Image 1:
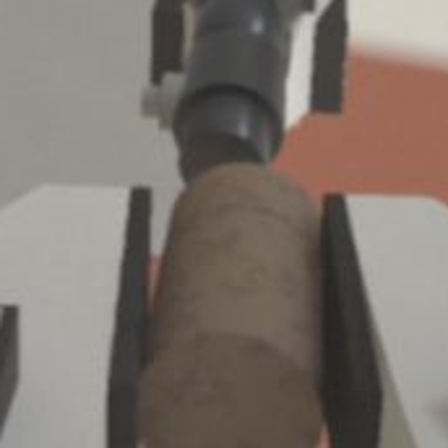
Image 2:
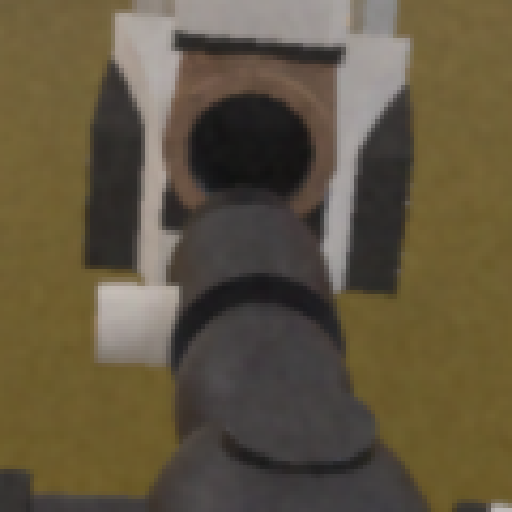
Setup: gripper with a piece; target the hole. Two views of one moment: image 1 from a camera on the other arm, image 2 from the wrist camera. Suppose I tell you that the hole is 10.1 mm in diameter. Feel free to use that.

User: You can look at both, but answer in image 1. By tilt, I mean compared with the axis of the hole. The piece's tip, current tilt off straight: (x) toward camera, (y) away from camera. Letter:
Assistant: y
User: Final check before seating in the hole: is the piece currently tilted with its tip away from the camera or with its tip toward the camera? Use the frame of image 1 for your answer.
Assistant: It is tilted with its tip 6° away from the camera.
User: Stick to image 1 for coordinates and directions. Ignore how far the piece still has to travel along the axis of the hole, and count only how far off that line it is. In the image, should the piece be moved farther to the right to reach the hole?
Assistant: Yes
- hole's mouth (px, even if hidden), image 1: (245, 229)
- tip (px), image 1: (222, 169)
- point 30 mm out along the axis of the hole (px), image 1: (260, 82)
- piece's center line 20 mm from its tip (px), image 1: (236, 64)
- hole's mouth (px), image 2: (249, 153)
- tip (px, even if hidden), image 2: (242, 239)
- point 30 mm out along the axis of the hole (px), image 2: (232, 326)
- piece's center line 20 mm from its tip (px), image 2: (259, 368)
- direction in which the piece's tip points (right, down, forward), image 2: [-0.07, -0.28, 0.96]
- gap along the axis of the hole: 10.1 mm
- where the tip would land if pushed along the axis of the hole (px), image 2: (247, 187)
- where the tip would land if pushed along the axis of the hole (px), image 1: (214, 226)
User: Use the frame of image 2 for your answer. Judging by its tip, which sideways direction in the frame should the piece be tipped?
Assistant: Right
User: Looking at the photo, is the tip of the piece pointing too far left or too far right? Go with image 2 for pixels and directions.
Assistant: It's pointing too far left.
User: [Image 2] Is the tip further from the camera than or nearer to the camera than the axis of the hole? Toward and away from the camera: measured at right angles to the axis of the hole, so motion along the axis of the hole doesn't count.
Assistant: further
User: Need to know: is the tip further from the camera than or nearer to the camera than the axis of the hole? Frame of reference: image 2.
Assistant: further
